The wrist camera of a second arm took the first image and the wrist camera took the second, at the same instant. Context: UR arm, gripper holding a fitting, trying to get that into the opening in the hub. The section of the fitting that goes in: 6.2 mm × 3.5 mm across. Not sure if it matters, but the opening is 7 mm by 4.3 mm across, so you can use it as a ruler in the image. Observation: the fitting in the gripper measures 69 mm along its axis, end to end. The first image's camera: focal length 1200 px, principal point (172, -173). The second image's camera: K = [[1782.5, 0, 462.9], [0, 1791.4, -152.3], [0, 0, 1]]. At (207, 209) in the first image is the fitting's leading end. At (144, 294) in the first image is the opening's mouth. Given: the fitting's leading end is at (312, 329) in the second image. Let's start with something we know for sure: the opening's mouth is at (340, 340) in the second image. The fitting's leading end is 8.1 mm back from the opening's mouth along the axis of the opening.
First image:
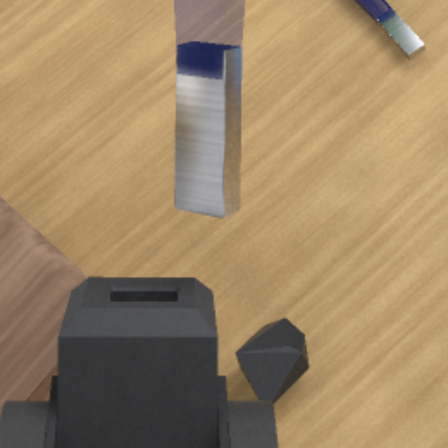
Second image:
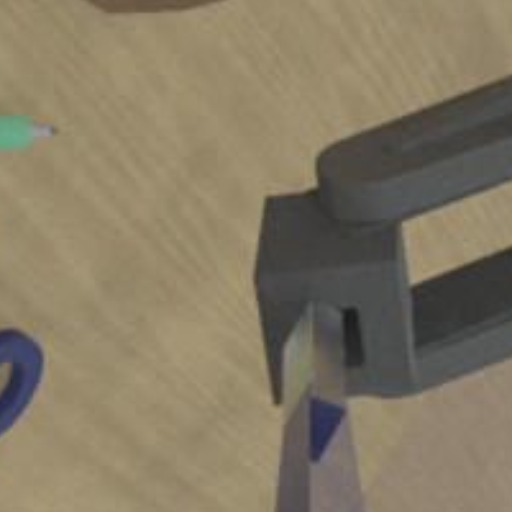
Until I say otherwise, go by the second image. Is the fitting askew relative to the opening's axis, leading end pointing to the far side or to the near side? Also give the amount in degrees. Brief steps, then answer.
If it were straight, the fitting would be seen about 32° from end-on
It's seen about 30° from end-on
Its rear end leans 32 - 30 = 2° to the near side, so its leading end points to the far side
=> far side, 2°
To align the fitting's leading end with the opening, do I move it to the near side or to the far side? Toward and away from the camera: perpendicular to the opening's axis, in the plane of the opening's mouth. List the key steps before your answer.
The second image: leading end at (312, 329), opening at (340, 340)
The first image: leading end at (207, 209), opening at (144, 294)
Let g be the gap along the axis, d the offset away from the second image's camera, and s the offset to the right in the second image
s ≈ -2.9 mm
In the second image it looks -1.0 mm out along the axis: 0.53 g + 0.85 d + 0.01 s = -1.0
In the first image it looks 8.2 mm out along the axis: 0.96 g + 0.06 d - 0.27 s = 8.2
Solving: g = 8.1 mm, d = -6.2 mm
=> far side
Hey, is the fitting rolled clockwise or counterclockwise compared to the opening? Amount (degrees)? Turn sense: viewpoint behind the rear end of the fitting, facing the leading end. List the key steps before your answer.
Across its leading end, its midline runs from (296, 323) to (328, 336)
Matched to the opening, that would run from (295, 332) to (330, 327)
So it's rolled about 34° clockwise
=> clockwise, 34°
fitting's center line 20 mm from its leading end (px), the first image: (209, 19)
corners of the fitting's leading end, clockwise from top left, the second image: (310, 297), (342, 310), (314, 361), (282, 348)
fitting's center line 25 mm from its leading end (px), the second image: (316, 483)
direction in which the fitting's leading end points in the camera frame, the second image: [-0.09, -0.26, 0.96]
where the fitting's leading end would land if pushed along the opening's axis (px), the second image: (316, 286)
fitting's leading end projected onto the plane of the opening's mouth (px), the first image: (207, 289)
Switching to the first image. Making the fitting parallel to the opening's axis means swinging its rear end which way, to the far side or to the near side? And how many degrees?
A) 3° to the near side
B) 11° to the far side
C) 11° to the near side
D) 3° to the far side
D
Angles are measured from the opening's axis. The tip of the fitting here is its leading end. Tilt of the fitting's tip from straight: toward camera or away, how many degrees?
Away, 3°
